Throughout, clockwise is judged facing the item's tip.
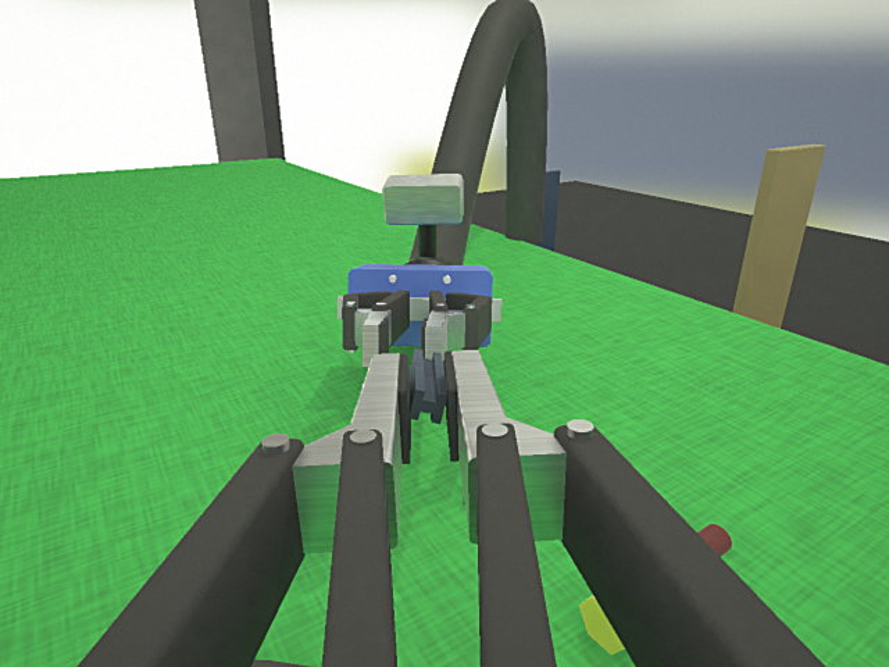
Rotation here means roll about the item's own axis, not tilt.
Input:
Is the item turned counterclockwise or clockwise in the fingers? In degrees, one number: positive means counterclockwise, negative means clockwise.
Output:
14.4
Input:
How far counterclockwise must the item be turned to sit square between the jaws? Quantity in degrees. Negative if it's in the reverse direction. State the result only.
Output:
-14.4
